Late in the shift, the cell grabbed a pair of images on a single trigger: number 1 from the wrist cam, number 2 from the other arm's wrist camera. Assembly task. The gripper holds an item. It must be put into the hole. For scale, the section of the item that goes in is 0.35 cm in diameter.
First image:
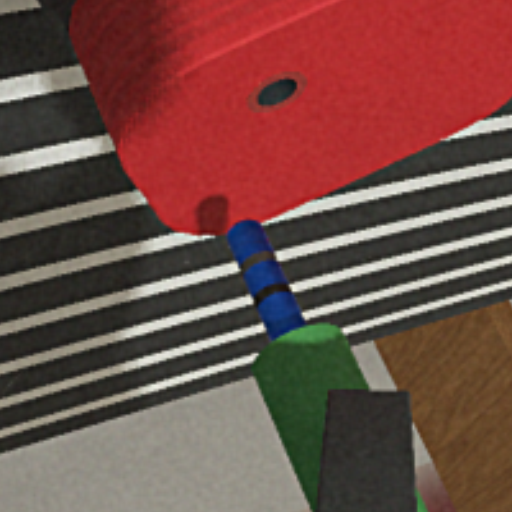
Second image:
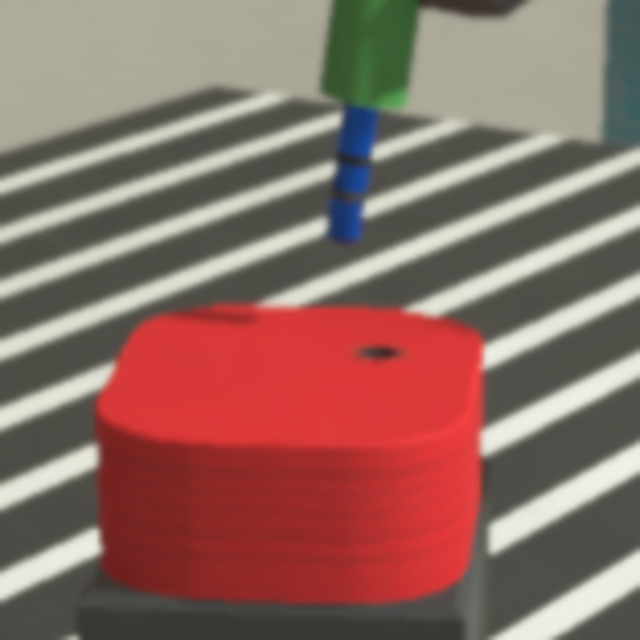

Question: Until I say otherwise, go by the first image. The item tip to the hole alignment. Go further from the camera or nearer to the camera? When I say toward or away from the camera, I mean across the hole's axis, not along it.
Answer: Nearer

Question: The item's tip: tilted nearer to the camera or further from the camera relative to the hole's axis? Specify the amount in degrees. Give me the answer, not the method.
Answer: Further, 8°

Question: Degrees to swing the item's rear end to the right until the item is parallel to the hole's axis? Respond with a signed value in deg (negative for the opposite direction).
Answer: 0

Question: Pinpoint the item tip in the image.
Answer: (242, 227)

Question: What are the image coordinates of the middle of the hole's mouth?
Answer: (276, 92)

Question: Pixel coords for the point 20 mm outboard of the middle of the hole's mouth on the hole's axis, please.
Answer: (369, 276)

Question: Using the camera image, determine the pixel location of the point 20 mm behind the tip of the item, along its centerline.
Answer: (324, 412)

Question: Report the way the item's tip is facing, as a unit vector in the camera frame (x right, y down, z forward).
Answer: [-0.39, -0.83, 0.39]

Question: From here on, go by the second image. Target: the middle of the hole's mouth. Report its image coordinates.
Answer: (379, 353)

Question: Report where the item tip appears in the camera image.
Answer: (341, 240)

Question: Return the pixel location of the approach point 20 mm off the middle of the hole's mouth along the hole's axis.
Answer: (379, 145)

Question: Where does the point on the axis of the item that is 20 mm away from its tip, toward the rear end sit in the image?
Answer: (371, 33)

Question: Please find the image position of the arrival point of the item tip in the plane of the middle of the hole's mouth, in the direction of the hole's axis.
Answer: (341, 328)

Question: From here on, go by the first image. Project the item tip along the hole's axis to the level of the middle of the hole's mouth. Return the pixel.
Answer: (206, 151)
